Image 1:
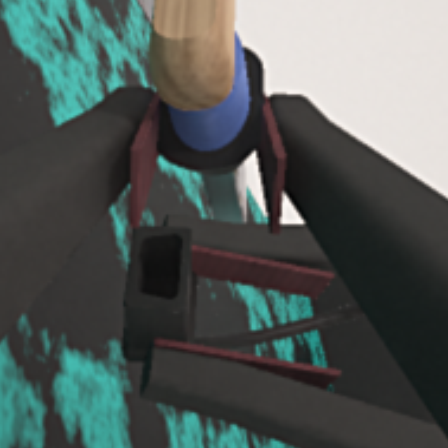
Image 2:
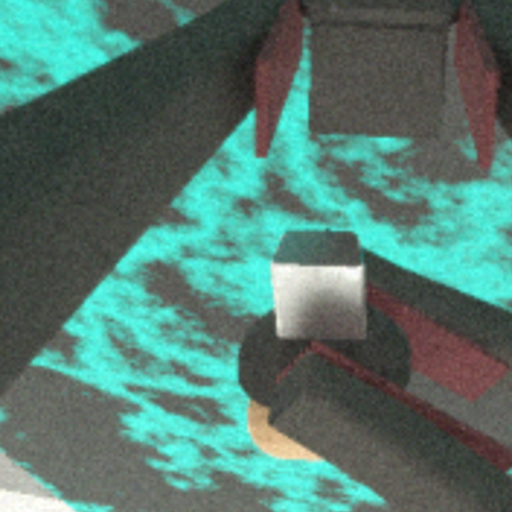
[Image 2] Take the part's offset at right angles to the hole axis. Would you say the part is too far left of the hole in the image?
Yes

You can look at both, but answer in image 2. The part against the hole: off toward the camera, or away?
toward the camera

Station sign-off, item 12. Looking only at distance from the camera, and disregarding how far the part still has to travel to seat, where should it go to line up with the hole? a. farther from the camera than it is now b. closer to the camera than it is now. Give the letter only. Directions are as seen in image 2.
a

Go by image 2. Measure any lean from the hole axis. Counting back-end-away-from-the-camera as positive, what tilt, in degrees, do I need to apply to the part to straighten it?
-10 degrees

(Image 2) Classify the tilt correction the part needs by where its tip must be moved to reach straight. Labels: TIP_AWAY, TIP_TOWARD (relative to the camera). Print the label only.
TIP_AWAY

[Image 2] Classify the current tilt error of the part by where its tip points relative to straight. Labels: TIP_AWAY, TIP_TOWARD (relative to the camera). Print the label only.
TIP_TOWARD

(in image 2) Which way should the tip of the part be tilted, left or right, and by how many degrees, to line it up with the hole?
Right, 2 degrees
